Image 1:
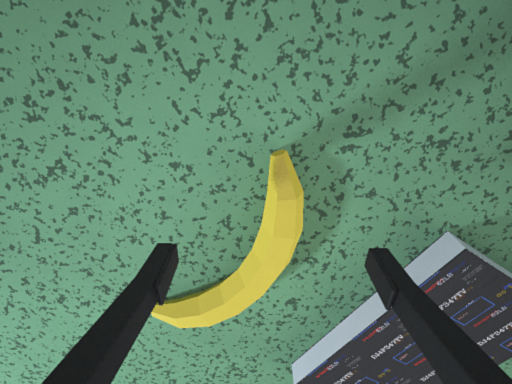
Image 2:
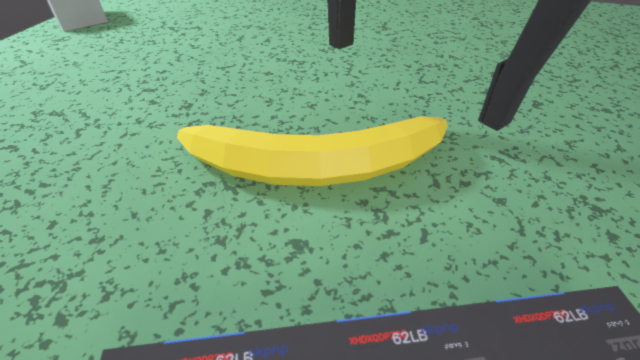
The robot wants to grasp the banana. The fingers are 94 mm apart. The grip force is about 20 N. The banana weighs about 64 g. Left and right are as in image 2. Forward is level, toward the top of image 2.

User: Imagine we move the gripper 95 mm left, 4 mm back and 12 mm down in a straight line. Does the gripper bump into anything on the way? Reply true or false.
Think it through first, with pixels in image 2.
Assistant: Path of the gripper's tip: (406, 77) to (226, 101)
Height above the table: 48 mm to 35 mm
Nothing is in the way.
Answer: false
